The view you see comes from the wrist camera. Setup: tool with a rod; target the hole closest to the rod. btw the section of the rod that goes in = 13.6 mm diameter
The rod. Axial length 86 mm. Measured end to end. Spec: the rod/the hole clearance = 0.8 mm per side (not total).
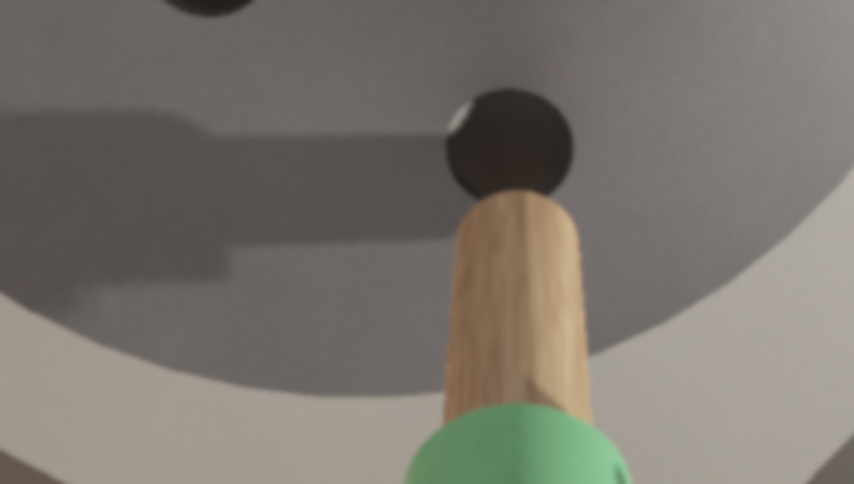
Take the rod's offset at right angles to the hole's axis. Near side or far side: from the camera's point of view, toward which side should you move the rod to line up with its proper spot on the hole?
Near side
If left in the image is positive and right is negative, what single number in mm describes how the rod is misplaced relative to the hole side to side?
-0.9 mm
